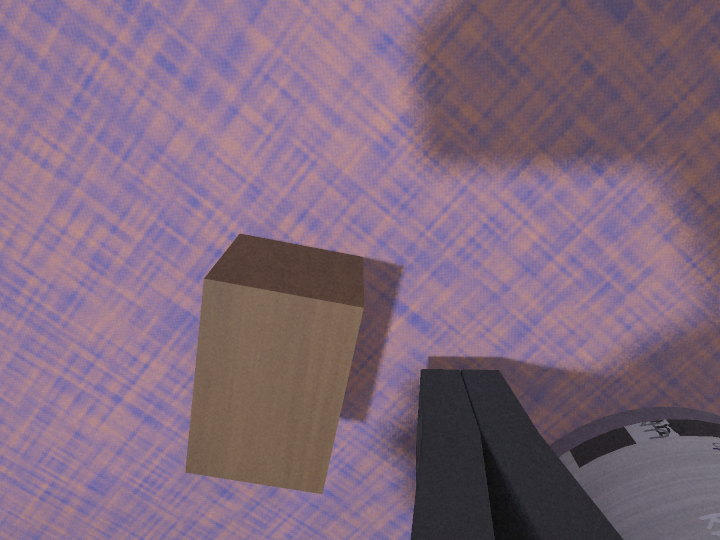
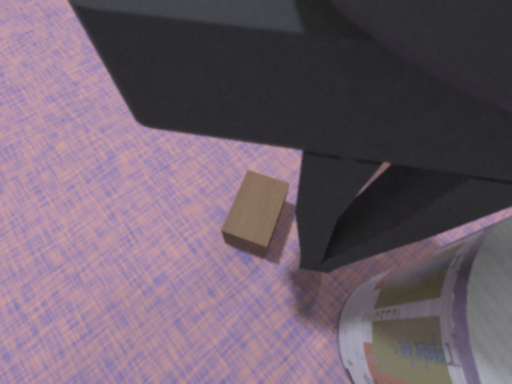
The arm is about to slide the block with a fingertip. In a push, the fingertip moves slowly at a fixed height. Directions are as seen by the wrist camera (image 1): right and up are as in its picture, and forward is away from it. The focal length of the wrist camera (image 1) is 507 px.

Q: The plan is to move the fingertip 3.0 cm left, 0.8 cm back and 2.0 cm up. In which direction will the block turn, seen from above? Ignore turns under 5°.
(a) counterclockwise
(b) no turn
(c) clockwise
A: a

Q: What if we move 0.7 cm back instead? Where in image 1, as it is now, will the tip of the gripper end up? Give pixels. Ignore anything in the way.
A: (462, 417)

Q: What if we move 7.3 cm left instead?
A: (138, 409)
